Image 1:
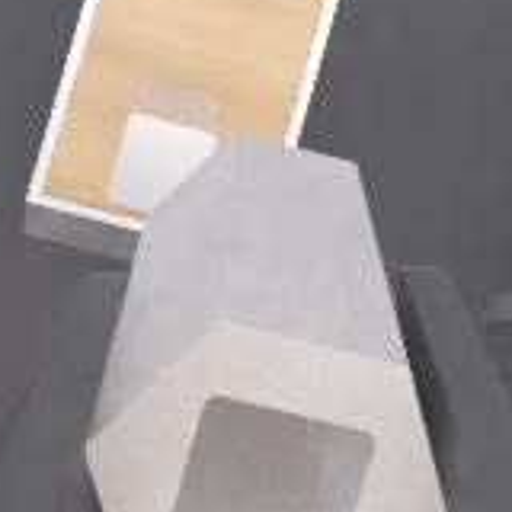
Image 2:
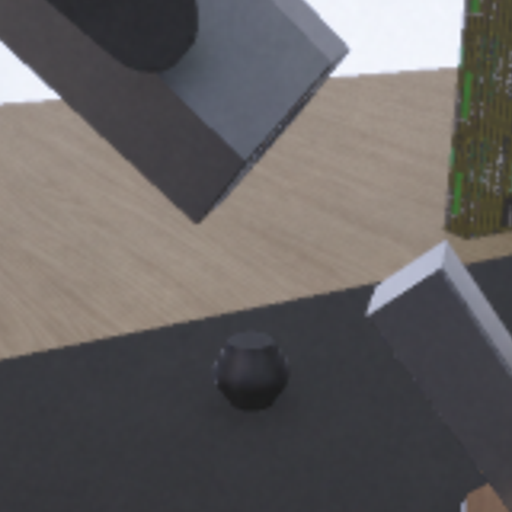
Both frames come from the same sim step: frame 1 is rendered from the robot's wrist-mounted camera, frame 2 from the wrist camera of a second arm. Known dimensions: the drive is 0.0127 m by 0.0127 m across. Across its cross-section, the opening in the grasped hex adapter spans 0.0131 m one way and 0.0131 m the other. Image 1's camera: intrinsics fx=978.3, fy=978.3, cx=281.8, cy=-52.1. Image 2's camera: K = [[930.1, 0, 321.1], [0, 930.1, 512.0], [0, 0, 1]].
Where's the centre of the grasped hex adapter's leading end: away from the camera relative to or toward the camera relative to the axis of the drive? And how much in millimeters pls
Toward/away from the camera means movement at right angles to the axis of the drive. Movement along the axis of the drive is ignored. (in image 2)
Toward, 13.0 mm
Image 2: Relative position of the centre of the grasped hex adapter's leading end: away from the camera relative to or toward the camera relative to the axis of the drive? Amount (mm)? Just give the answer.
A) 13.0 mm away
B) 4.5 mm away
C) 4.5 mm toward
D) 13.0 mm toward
D
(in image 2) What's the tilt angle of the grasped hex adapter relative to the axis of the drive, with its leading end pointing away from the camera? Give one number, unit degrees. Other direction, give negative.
-3
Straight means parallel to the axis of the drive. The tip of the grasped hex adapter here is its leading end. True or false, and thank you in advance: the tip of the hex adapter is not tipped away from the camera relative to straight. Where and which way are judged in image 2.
True
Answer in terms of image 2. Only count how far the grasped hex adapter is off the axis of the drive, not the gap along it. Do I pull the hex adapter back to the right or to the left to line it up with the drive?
right
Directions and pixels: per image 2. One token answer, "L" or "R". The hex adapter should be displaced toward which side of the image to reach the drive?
R
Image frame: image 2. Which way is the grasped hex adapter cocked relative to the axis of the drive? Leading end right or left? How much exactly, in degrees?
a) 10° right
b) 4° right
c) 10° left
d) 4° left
a
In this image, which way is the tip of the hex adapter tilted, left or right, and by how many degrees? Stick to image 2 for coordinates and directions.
Right, 10 degrees
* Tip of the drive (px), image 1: (161, 168)
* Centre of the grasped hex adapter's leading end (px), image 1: (266, 245)
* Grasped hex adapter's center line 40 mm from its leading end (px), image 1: (269, 490)
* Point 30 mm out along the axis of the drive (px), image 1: (149, 224)
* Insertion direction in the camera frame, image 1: [-0.08, 0.02, 1.00]
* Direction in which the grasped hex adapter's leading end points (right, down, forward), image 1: [-0.02, -0.15, 0.99]
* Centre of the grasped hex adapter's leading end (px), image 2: (274, 138)
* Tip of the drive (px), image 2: (406, 277)
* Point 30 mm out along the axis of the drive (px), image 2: (277, 91)
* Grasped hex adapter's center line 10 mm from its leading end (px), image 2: (211, 75)
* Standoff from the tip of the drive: 26.1 mm
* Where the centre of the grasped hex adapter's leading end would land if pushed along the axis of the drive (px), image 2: (397, 311)
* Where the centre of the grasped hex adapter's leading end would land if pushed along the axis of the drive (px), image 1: (254, 192)
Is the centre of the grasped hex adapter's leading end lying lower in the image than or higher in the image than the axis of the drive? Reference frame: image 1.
Lower
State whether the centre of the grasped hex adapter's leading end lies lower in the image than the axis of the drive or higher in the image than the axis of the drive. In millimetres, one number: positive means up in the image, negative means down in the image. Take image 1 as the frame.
-3.7
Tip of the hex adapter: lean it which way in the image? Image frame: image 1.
Left
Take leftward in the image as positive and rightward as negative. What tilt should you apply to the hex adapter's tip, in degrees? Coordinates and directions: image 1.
3°
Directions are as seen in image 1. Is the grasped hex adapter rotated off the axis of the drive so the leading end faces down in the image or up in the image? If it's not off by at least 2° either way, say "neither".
Up
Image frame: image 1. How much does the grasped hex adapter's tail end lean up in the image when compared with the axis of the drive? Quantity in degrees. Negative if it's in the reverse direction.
-10
